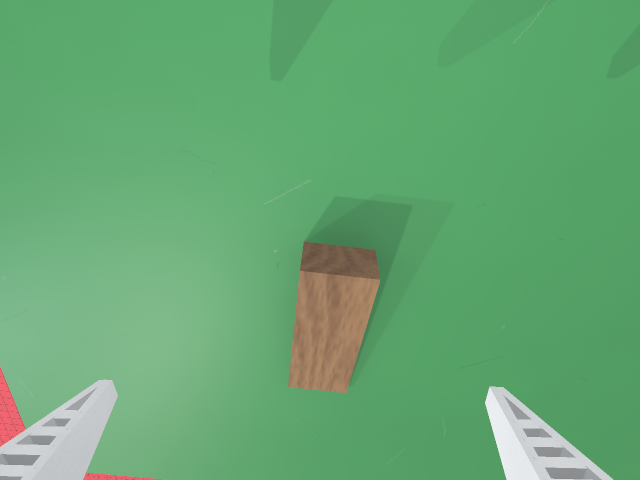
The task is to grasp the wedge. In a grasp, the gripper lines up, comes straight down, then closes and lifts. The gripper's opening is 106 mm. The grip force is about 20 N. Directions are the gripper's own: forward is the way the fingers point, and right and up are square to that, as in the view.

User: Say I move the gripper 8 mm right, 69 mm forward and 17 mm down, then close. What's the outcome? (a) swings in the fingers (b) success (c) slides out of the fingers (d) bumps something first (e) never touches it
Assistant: b

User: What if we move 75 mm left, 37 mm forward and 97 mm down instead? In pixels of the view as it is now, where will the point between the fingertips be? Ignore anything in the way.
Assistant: (157, 463)

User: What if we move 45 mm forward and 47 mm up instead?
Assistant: (303, 176)

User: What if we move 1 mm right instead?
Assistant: (301, 391)

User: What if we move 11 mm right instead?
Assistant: (337, 392)

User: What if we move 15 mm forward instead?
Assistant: (303, 352)
